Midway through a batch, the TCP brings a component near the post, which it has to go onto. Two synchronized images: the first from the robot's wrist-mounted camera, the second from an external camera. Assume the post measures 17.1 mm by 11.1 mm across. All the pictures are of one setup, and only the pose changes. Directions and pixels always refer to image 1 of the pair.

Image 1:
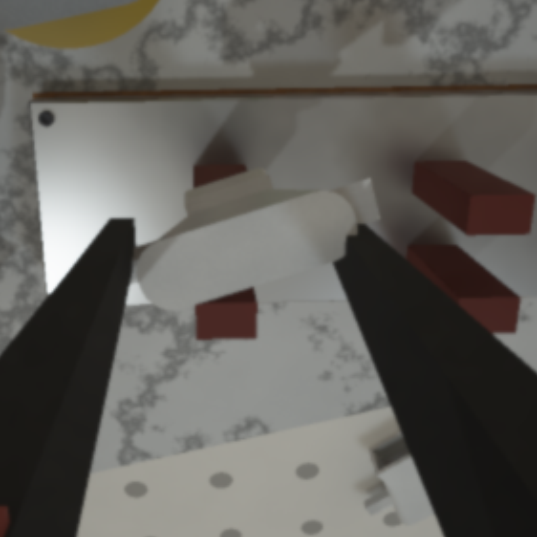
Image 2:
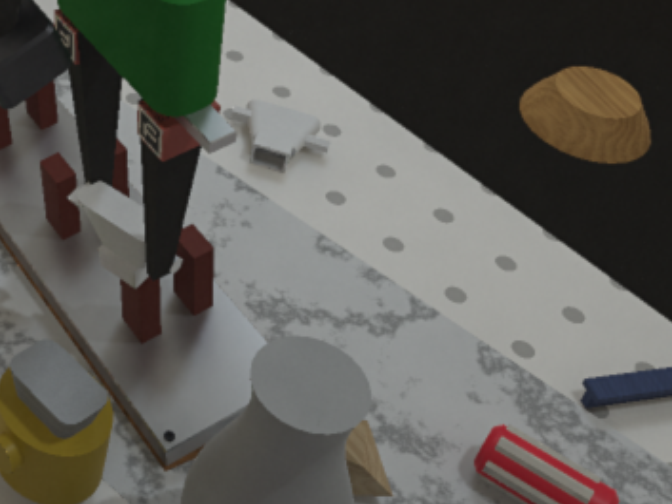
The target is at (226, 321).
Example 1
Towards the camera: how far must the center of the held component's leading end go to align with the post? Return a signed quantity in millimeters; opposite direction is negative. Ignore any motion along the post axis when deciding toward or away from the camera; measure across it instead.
-33.4
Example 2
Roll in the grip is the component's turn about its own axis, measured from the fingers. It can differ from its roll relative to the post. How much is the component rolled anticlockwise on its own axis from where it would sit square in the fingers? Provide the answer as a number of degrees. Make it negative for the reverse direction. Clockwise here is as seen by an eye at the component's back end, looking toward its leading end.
+17
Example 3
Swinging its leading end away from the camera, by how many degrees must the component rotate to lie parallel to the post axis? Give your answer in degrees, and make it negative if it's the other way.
-3
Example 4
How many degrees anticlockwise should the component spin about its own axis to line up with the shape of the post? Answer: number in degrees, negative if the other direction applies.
-17
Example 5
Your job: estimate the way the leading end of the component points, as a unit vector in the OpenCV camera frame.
[-0.03, -0.24, 0.97]
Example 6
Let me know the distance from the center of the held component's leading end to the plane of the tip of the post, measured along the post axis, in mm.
3.6

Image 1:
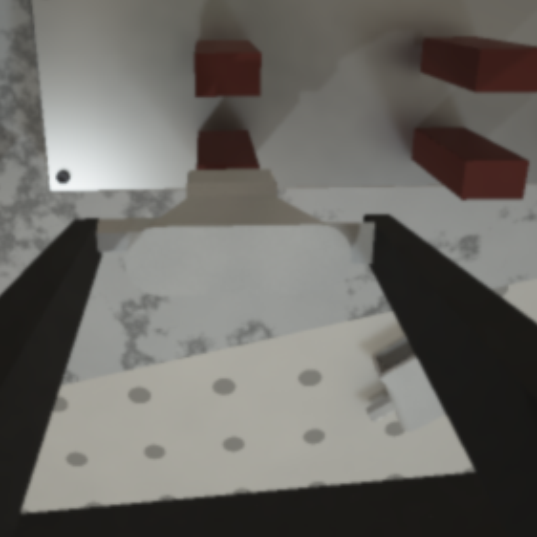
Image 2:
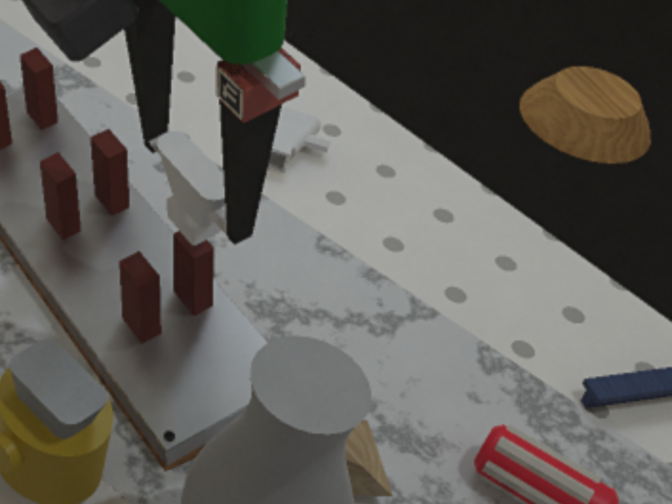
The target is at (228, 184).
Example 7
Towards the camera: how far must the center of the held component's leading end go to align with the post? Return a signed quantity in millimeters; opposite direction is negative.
0.0
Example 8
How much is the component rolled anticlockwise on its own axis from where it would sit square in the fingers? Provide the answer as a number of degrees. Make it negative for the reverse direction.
0
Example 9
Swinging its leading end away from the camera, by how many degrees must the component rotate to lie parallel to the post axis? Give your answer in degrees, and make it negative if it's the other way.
0
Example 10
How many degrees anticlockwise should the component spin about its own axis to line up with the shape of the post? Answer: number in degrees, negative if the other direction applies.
0
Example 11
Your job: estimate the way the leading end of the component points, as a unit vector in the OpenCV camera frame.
[0.00, -0.34, 0.94]
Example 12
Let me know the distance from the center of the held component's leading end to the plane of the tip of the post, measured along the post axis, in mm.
12.2

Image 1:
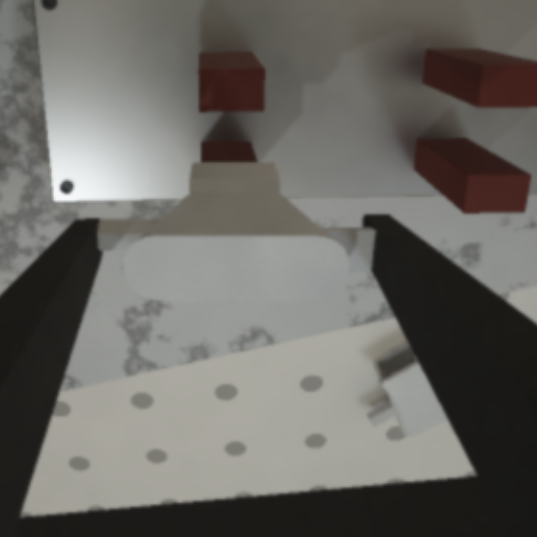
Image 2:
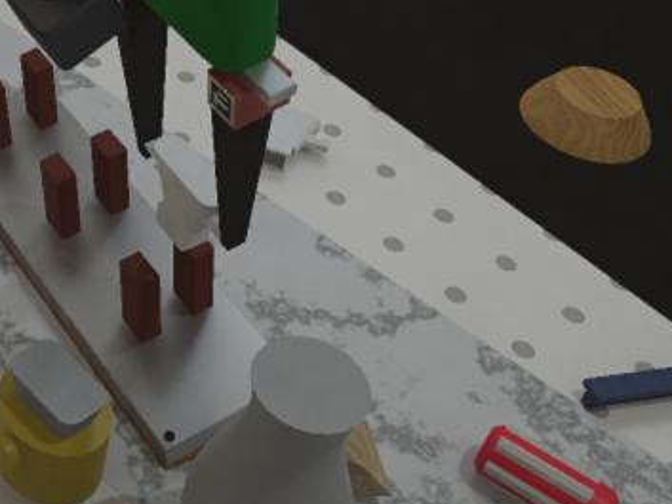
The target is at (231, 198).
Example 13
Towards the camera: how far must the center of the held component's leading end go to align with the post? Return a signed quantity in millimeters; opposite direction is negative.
-6.1
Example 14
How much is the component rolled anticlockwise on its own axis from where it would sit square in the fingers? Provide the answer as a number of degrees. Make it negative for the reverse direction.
0
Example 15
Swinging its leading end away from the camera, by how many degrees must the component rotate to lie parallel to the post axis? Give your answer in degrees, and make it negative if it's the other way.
+5
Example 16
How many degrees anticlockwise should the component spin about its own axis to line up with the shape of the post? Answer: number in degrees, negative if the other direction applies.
0
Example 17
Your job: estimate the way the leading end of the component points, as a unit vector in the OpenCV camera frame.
[0.03, -0.43, 0.90]
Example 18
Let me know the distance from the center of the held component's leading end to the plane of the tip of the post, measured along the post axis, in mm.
12.0

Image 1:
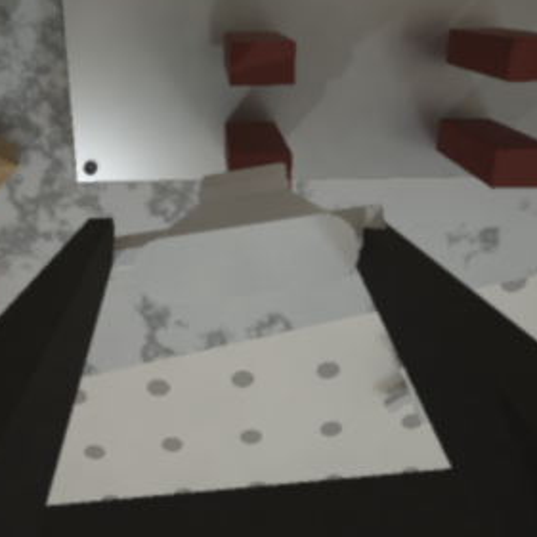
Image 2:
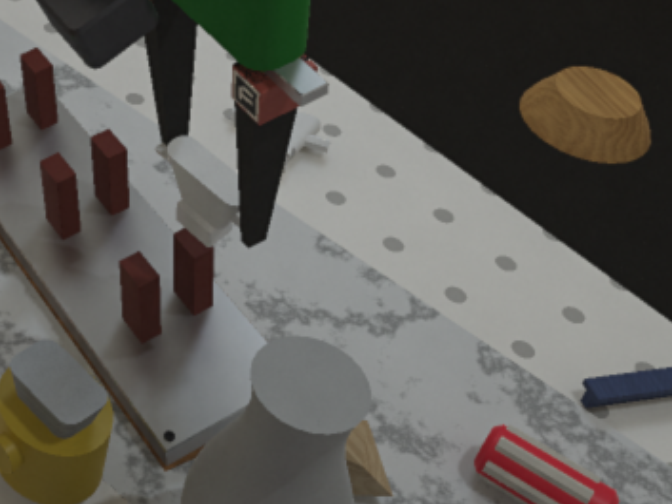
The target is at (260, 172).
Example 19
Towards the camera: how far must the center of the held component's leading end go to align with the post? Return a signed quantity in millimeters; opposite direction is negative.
+1.0
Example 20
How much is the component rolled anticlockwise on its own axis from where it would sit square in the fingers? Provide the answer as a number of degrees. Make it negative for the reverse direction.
+10
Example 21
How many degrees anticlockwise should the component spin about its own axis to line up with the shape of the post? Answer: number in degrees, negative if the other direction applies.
-10
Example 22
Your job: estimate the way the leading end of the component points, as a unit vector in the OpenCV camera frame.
[0.08, -0.35, 0.93]
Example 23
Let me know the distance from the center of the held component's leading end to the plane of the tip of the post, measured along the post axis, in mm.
14.9
